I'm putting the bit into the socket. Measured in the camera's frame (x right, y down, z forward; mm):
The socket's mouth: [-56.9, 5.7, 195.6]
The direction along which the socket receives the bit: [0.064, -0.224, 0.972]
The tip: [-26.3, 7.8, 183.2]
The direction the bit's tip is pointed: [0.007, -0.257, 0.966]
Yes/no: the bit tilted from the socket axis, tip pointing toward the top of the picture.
Yes
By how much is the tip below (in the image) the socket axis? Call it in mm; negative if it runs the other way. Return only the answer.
-0.7
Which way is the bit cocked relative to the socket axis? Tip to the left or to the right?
Left
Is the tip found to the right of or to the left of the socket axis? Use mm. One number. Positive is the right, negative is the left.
31.3
